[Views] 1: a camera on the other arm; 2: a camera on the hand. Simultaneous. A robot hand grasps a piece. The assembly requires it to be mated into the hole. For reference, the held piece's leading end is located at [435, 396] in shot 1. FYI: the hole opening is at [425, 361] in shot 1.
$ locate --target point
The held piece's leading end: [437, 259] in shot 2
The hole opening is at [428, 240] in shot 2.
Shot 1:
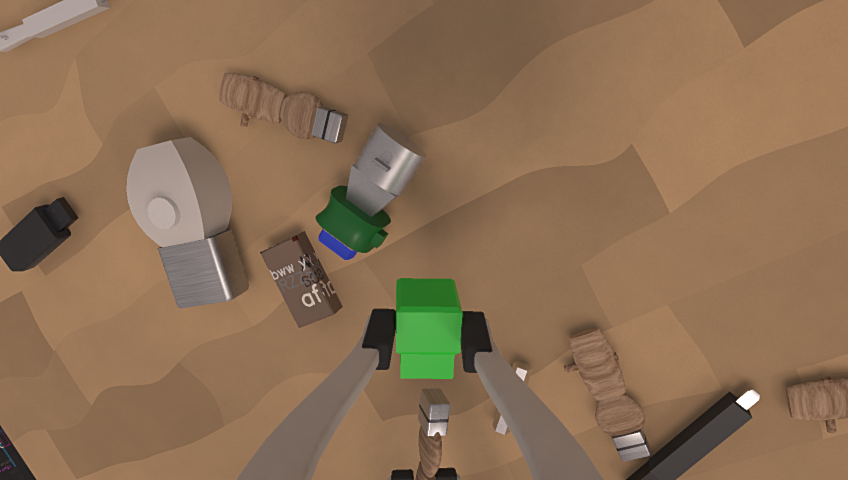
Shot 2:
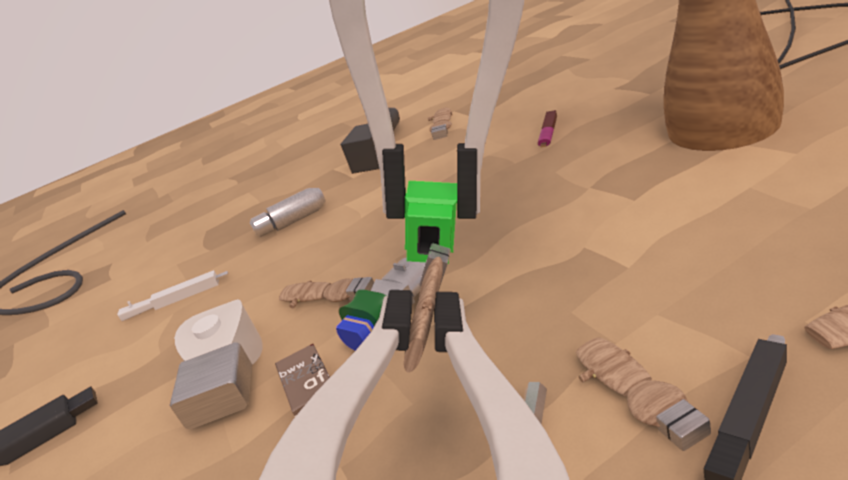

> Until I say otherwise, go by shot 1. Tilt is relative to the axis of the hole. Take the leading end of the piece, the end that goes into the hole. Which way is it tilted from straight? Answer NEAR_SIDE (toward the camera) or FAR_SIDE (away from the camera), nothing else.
FAR_SIDE
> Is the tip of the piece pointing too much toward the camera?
No
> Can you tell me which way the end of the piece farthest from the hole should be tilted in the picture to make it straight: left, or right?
Right
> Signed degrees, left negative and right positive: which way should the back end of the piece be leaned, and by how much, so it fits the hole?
+4°
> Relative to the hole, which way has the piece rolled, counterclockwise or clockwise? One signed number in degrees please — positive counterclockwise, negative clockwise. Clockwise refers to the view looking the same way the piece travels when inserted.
-13
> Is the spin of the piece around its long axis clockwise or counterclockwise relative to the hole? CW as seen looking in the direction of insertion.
clockwise
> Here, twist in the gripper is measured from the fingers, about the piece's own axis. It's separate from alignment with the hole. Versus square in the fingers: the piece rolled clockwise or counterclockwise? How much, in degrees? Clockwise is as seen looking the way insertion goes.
clockwise, 13 degrees
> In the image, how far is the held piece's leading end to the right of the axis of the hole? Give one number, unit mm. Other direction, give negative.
3.7
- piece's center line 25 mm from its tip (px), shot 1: [427, 466]
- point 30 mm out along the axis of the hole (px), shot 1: [422, 441]
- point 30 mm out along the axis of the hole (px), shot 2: [423, 293]
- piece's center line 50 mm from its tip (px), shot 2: [415, 346]
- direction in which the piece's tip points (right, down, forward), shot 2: [0.14, -0.45, 0.88]
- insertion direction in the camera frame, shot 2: [0.06, -0.56, 0.83]
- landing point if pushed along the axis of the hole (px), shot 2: [438, 239]
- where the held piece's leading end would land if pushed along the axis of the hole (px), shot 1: [436, 363]
